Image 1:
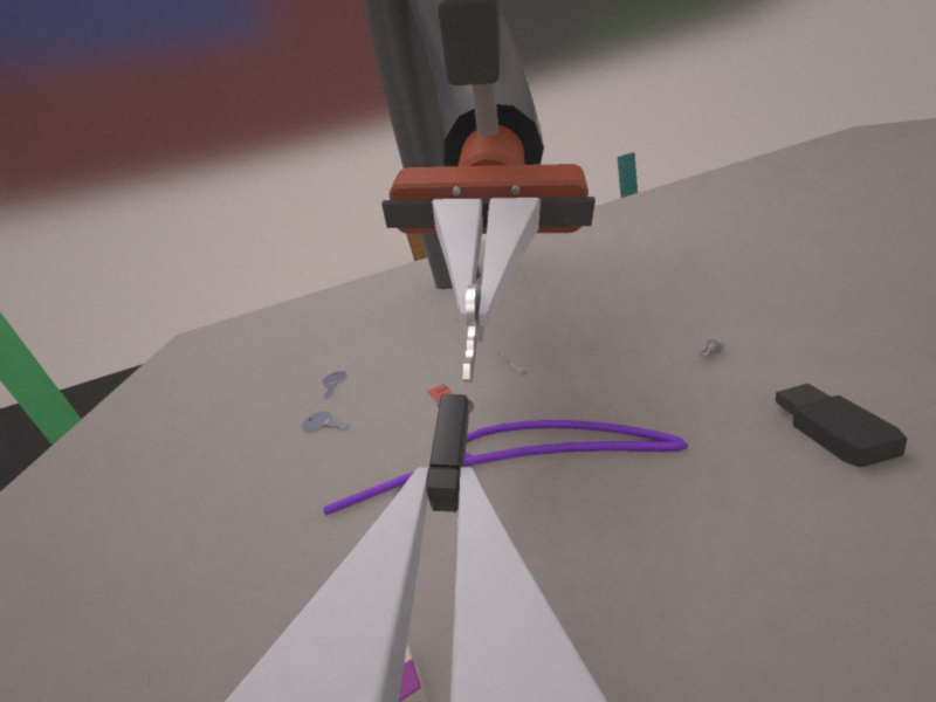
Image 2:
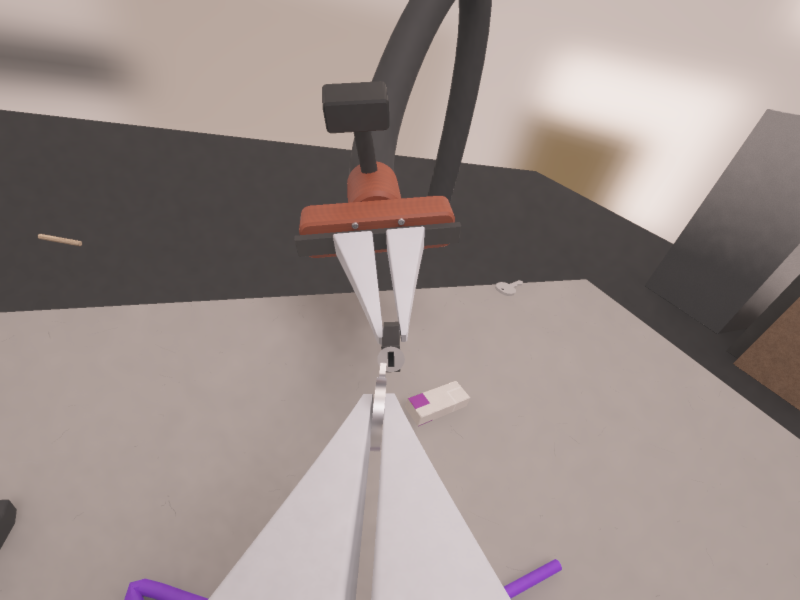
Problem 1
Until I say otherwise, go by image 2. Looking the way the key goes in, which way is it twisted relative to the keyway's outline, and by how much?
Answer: Clockwise, 6.9°

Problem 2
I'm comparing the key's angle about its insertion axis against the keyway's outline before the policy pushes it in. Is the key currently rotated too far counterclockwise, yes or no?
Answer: No.

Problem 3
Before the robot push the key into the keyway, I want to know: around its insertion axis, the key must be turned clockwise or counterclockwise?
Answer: Counterclockwise

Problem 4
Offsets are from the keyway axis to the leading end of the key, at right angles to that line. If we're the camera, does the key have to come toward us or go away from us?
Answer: away from us

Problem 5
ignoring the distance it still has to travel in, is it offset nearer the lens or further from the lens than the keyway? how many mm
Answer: nearer the lens, 1.9 mm

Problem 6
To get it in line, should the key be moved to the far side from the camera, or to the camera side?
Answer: To the far side from the camera, 1.9 mm.

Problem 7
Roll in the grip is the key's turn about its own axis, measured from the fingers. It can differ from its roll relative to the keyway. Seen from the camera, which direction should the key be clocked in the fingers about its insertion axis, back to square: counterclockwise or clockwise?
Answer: counterclockwise

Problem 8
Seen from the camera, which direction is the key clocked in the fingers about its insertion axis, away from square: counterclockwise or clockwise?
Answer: clockwise

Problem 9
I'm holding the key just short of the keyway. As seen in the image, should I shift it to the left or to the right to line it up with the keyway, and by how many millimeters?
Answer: To the right, 3.6 mm
